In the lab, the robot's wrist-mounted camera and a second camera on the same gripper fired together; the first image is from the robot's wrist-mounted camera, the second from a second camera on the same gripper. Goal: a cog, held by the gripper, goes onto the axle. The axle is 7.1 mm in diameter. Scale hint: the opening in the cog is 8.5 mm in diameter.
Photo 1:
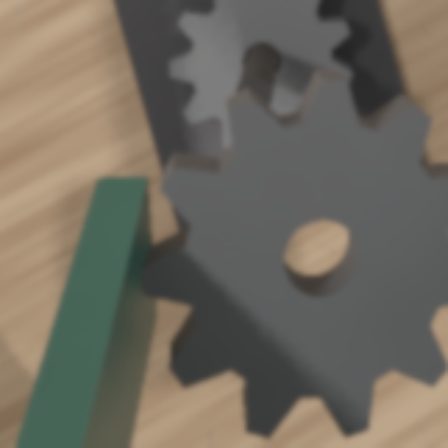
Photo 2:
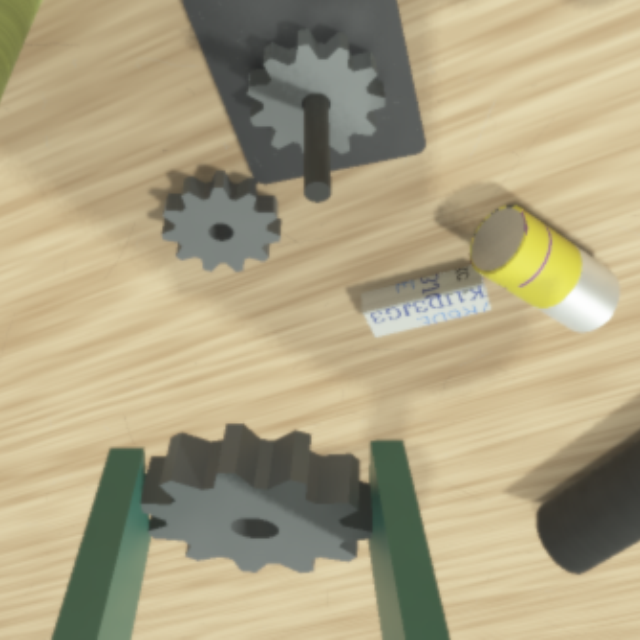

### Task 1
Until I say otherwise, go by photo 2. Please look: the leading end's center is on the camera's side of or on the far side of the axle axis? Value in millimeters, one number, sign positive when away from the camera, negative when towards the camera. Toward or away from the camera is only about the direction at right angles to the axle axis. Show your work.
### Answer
Leading end at (261, 481), axle at (317, 192)
Gap along the axis ≈ 79.0 mm
Pushed straight on, it lands at (274, 188)
Its miss has a component of 3.6 px towards the camera
Scale that way ≈ 2.95 px/mm
Offset = 3.6 / 2.95 = 1.2 mm
So: -1.2
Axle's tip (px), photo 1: (253, 97)
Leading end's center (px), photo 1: (313, 238)
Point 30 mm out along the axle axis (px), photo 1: (245, 135)
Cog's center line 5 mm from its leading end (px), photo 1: (318, 250)
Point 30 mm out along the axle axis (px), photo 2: (319, 280)
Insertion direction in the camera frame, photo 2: [-0.03, -0.66, 0.75]
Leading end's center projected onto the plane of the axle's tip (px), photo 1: (312, 102)
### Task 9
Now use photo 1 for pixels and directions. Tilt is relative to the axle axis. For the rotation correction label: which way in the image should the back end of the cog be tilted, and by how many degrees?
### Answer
Left, 5°
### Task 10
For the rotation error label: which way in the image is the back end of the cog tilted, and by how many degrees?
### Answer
Right, 5°
